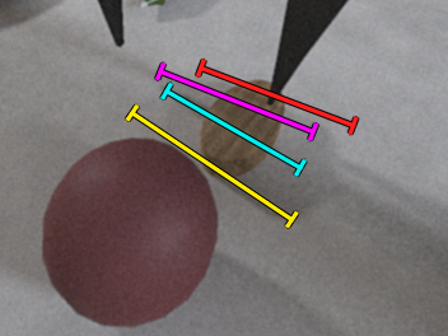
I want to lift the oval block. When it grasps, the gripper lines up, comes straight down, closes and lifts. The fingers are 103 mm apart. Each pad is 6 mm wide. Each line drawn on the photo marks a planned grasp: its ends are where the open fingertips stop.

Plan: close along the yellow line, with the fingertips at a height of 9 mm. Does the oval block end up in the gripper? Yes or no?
No
